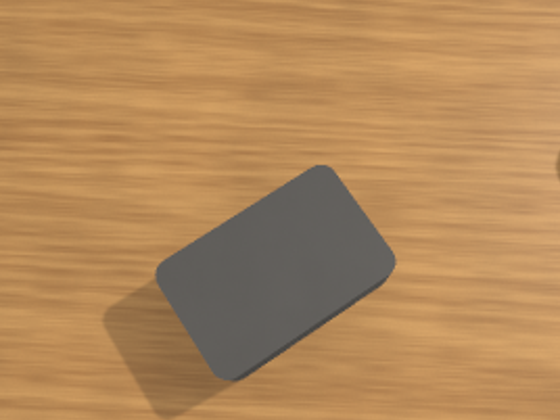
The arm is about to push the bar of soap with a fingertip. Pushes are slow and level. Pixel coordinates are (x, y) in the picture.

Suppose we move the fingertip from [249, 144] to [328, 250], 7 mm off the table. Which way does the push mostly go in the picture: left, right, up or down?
down

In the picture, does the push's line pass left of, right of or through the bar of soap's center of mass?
Right of it

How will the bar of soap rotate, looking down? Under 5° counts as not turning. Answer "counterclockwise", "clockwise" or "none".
clockwise
